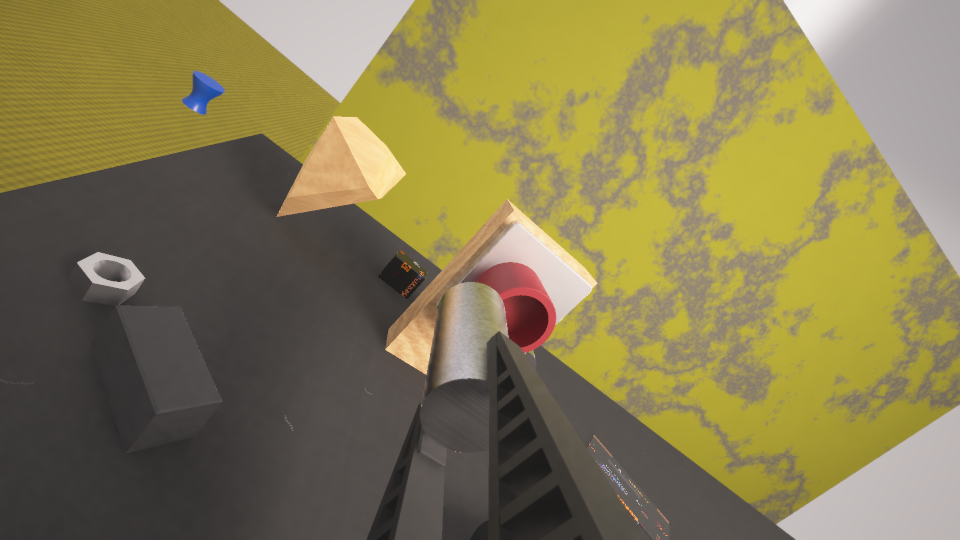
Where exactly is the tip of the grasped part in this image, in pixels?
(471, 312)
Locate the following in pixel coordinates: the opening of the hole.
(518, 322)
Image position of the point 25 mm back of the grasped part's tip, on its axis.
(470, 348)
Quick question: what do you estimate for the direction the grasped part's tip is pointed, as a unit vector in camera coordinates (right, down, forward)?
[-0.01, -0.41, 0.91]
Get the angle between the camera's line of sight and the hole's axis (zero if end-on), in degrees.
34.3
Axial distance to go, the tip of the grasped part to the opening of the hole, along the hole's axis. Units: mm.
19.8 mm
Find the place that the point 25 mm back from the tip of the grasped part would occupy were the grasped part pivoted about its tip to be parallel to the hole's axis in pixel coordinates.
(477, 348)
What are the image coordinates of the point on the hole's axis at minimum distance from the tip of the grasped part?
(527, 347)
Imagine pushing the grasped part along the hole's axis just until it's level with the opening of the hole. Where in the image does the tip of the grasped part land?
(467, 289)
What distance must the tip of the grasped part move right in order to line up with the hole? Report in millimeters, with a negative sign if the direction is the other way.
18.6
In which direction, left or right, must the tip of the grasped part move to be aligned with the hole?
right
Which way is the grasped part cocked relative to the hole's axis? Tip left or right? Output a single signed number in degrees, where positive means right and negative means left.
5.6
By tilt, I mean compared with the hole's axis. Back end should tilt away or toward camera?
away
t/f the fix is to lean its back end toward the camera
false
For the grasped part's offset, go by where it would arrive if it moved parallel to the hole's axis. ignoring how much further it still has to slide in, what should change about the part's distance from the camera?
make it farther
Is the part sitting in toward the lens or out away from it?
in
